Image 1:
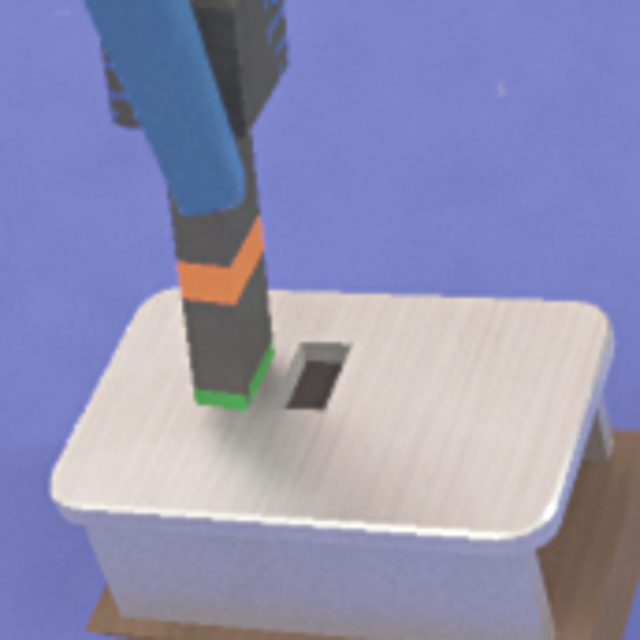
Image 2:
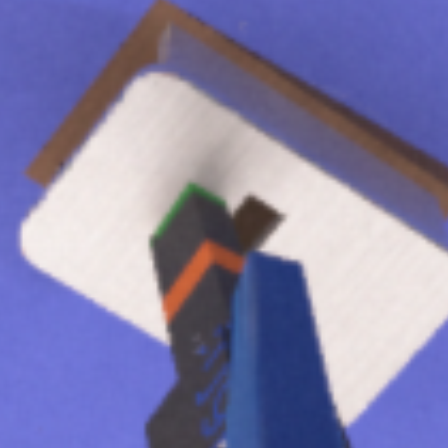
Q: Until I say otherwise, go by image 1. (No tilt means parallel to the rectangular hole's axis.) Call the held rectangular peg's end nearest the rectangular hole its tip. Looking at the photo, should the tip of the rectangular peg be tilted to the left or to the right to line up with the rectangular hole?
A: To the right.

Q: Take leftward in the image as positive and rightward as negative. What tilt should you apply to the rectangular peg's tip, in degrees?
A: -10°

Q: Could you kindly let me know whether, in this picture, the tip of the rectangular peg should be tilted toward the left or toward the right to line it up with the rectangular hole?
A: The tip should be tilted toward the right.

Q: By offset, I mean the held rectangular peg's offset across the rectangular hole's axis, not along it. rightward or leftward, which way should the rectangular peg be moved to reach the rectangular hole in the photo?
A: rightward

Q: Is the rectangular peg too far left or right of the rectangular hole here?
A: left

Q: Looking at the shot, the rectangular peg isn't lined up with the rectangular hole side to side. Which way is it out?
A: Left

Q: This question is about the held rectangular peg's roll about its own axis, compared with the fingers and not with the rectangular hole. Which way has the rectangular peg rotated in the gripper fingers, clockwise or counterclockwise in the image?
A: Clockwise

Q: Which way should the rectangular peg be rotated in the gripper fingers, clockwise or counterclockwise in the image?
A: Counterclockwise
